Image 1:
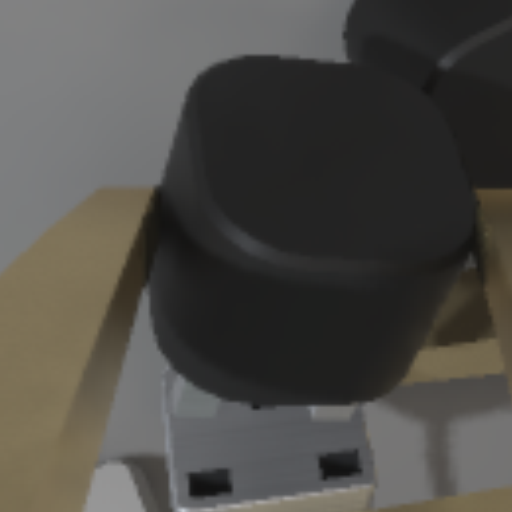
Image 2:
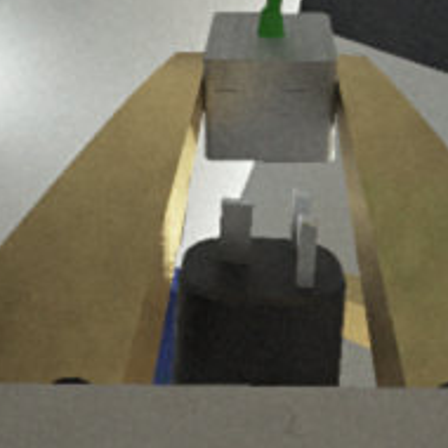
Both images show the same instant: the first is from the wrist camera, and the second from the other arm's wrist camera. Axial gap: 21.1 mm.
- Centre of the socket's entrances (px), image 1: (267, 424)
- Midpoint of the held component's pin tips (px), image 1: (253, 359)
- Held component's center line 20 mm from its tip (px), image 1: (284, 280)
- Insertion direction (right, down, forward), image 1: [-0.10, 0.68, 0.73]
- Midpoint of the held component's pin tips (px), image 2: (267, 201)
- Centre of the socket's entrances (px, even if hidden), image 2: (269, 129)
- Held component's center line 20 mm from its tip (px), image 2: (261, 279)
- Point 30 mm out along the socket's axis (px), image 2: (267, 239)
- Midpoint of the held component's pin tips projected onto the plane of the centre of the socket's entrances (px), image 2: (268, 124)
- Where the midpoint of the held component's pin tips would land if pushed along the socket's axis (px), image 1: (250, 425)
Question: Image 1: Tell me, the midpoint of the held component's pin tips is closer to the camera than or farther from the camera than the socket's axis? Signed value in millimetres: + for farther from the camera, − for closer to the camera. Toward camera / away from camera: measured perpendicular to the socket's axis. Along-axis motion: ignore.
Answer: 0
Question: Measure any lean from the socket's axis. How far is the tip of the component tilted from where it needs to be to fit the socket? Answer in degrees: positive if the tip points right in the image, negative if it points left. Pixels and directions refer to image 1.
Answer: -12°
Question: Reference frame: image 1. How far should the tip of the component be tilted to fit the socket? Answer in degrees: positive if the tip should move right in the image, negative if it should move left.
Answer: +12°
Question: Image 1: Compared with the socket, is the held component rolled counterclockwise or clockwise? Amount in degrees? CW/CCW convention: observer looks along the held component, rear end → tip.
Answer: 1° clockwise
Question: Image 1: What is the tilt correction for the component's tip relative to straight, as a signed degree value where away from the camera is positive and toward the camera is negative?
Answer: +5°
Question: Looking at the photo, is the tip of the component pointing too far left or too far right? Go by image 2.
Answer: It's pointing too far right.
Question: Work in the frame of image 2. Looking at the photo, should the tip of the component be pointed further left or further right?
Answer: It should be pointed further left.
